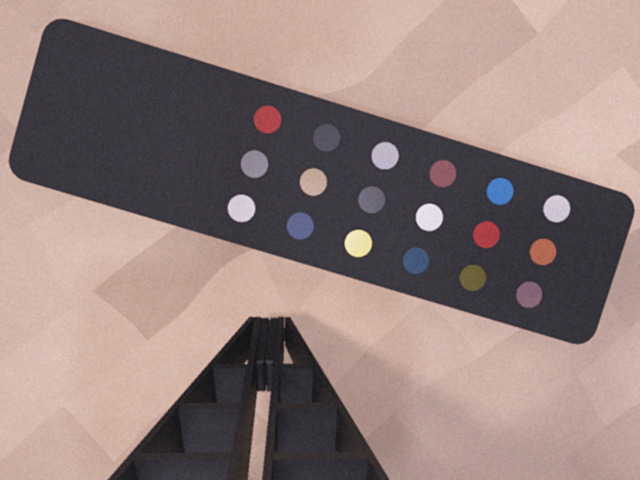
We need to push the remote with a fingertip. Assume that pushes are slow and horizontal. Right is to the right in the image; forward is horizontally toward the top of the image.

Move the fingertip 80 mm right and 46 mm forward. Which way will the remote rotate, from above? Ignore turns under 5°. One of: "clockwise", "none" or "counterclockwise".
counterclockwise

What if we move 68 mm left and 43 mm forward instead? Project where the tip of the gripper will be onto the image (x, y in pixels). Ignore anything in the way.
(18, 177)

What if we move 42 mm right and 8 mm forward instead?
(420, 302)
